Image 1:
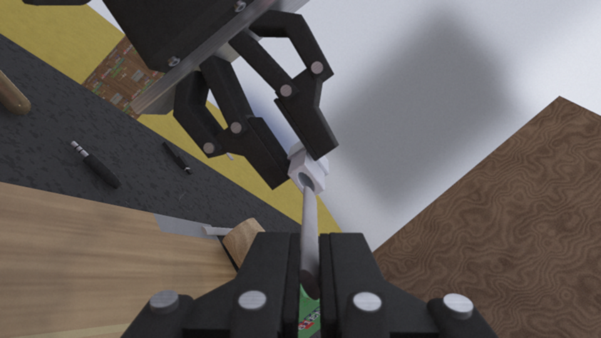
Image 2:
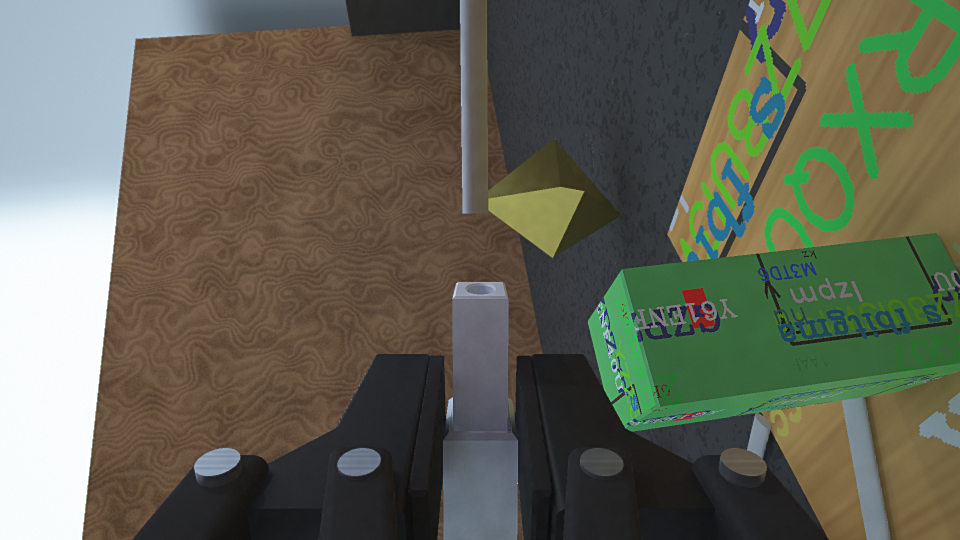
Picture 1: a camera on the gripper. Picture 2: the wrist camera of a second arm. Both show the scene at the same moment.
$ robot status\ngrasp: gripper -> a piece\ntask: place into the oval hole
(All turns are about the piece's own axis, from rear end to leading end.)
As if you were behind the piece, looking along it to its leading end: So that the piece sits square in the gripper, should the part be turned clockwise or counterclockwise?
Clockwise

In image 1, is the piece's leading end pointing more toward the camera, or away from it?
Away

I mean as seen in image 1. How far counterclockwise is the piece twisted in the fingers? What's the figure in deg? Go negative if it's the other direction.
23
